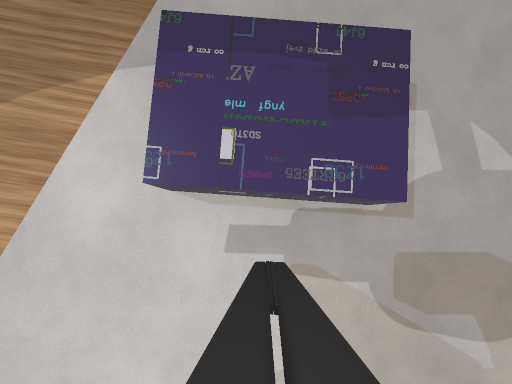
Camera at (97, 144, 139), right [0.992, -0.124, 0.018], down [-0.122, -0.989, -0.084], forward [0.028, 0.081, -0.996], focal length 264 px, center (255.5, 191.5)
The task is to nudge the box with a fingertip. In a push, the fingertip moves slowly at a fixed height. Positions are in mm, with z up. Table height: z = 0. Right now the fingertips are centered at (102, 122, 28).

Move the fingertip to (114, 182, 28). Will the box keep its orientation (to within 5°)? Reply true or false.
true

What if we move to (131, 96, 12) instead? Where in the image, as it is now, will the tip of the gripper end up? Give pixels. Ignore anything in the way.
(336, 305)
